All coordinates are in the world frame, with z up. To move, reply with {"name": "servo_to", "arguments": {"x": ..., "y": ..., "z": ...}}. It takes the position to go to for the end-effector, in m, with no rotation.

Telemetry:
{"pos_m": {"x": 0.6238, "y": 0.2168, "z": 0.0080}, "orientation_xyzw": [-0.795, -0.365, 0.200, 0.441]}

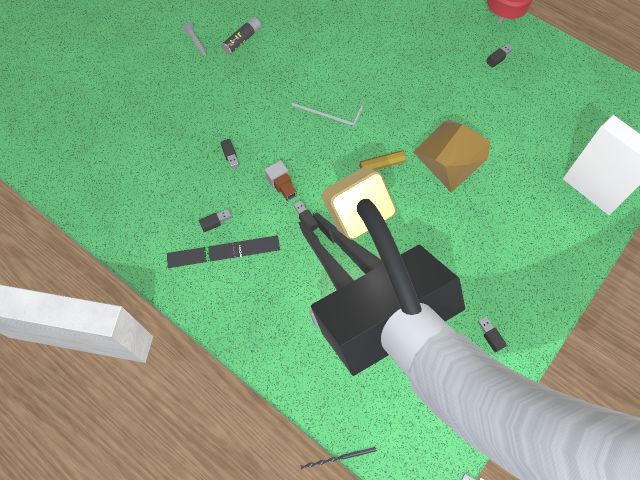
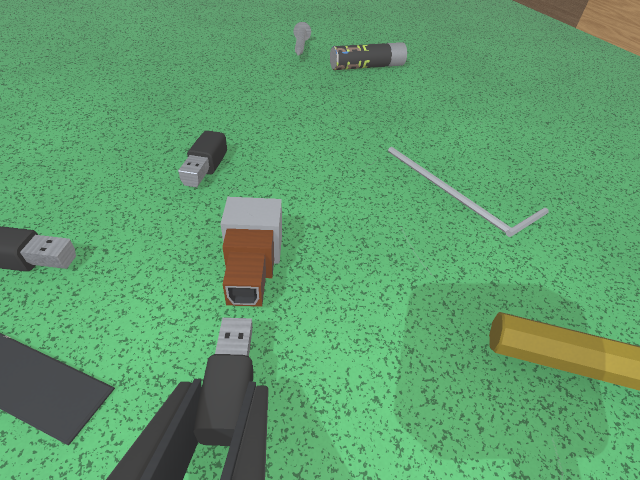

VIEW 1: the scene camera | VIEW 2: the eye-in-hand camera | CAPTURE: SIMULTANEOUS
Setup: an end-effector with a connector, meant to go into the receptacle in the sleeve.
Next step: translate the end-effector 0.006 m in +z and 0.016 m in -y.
{"name": "servo_to", "arguments": {"x": 0.6238, "y": 0.2008, "z": 0.0140}}
